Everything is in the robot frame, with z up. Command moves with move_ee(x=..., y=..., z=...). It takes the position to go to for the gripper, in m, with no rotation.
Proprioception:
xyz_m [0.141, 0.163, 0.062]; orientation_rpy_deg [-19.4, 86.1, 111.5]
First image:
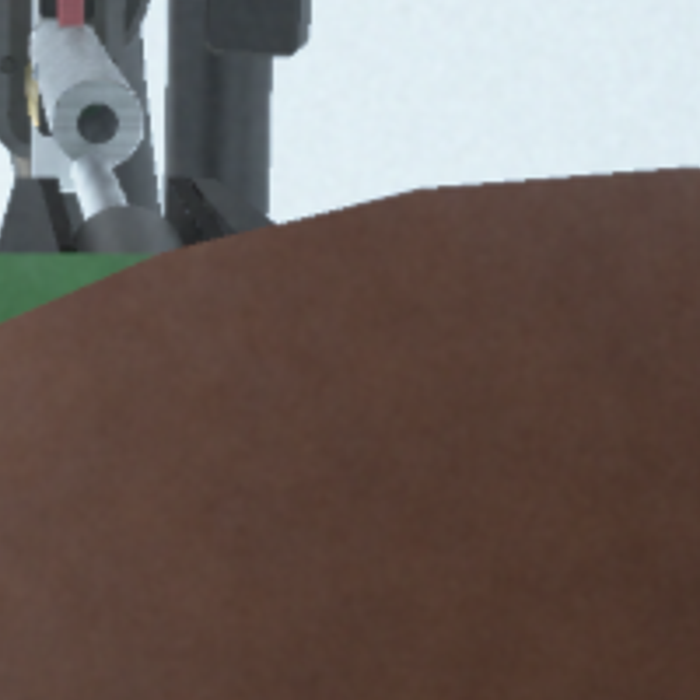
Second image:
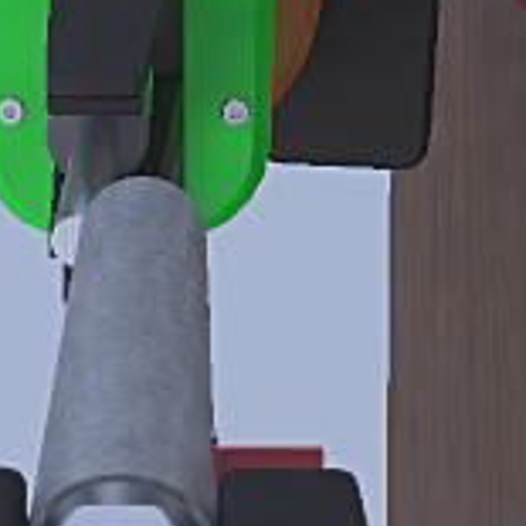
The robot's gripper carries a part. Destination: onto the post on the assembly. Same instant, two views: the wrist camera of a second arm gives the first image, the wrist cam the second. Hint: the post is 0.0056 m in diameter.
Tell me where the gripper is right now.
[0.141, 0.163, 0.062]
